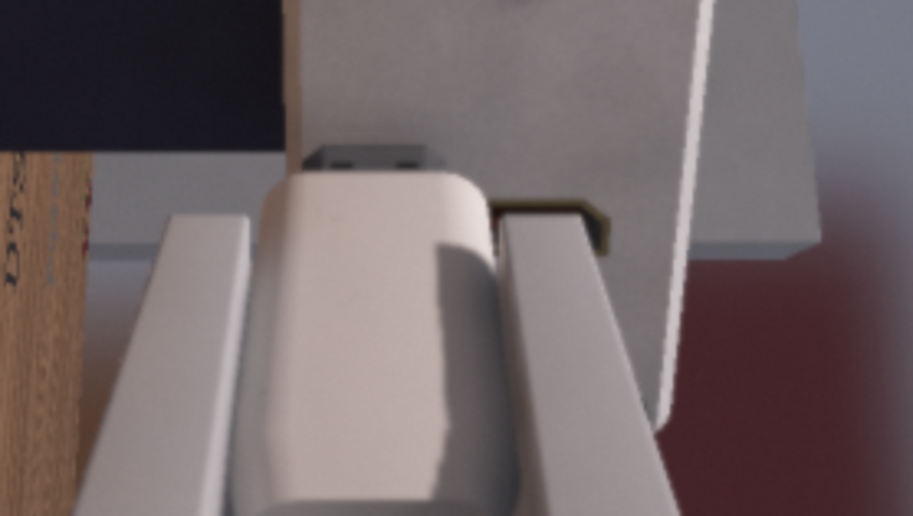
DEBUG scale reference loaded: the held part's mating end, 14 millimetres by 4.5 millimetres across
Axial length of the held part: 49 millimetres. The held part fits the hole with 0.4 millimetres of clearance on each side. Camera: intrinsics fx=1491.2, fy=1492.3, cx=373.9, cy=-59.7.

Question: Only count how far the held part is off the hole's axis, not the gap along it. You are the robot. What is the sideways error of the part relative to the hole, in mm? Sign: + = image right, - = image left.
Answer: -15 mm

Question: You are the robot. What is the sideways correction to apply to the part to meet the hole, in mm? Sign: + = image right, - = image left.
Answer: +15 mm

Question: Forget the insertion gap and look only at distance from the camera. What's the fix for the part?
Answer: Move it away from the camera.

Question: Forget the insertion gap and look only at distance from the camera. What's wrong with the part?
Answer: Too close to the camera.
